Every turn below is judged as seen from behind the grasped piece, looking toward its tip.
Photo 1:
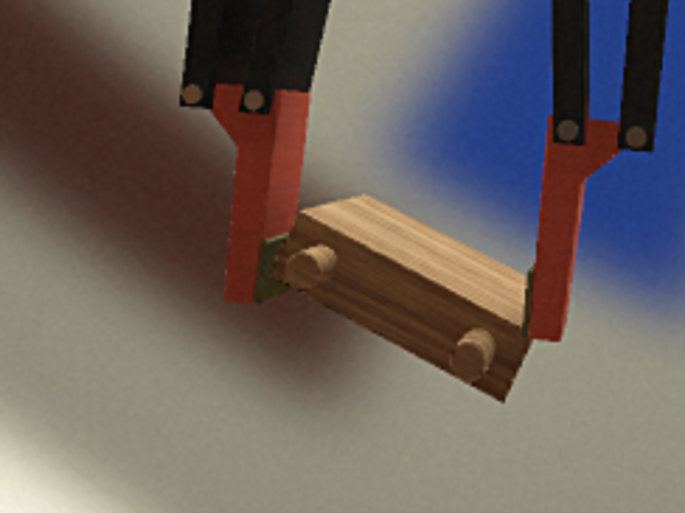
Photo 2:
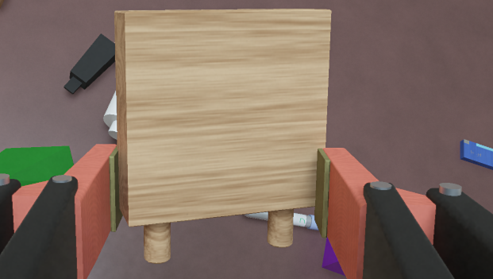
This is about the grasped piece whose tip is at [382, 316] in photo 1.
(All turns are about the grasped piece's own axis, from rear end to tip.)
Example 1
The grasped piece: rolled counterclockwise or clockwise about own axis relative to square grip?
Counterclockwise

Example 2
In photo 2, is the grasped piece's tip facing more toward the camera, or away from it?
Away
